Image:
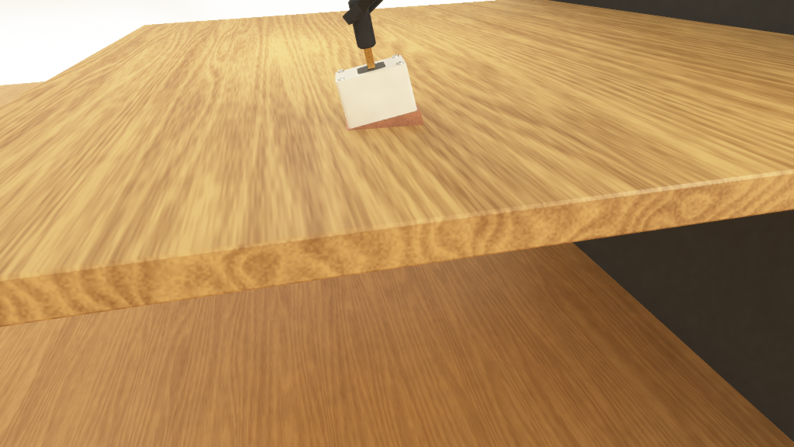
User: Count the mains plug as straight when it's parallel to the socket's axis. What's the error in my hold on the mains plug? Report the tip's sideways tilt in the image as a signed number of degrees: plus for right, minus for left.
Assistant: -3°

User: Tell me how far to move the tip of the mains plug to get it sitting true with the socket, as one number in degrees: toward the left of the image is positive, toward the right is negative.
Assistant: -3°
